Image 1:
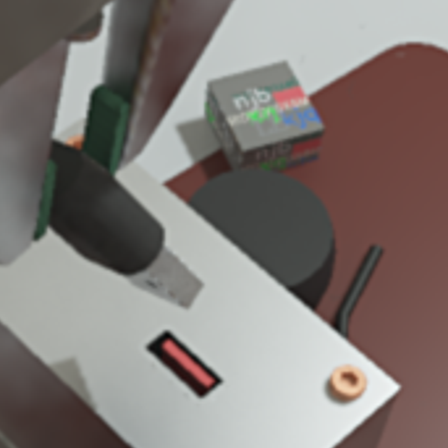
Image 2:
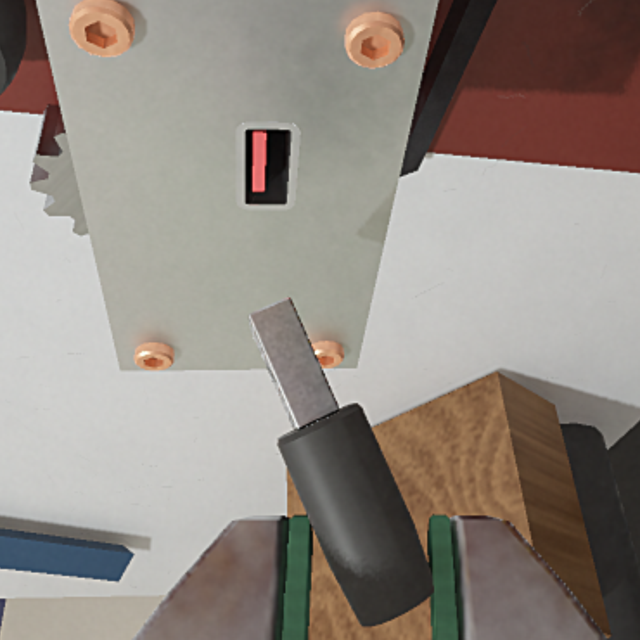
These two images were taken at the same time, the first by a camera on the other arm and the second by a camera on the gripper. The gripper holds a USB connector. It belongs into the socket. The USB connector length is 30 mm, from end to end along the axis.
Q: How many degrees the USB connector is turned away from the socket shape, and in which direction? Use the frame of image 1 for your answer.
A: 7° counterclockwise

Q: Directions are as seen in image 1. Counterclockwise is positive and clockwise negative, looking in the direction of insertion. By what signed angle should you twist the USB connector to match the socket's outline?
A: -7°

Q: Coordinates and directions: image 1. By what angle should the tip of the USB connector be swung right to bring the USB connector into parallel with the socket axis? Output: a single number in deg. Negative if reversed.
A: -34

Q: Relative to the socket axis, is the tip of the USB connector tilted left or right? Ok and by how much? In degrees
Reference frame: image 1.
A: 34° right

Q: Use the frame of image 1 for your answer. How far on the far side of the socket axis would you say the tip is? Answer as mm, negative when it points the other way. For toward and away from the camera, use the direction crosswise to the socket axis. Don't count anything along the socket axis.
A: +2.6

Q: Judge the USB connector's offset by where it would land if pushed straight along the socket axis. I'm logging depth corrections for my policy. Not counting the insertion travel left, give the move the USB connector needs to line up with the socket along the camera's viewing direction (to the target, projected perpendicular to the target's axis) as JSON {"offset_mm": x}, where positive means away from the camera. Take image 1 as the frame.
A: {"offset_mm": -2.6}
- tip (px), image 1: (168, 284)
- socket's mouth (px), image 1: (184, 364)
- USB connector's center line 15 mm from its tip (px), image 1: (110, 230)
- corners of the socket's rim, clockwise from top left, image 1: (143, 347), (167, 328), (225, 381), (201, 400)
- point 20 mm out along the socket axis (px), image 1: (192, 288)
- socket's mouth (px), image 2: (267, 168)
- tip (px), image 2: (268, 312)
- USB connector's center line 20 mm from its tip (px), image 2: (348, 495)
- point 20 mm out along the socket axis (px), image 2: (268, 320)
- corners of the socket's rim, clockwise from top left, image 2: (245, 127), (291, 129), (286, 205), (244, 204)
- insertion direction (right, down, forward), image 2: [-0.08, -0.78, 0.63]
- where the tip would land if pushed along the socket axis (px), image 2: (267, 193)
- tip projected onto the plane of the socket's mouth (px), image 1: (163, 346)

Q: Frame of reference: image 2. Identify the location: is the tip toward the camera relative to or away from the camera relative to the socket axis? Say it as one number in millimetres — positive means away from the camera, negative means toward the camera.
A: +4.2
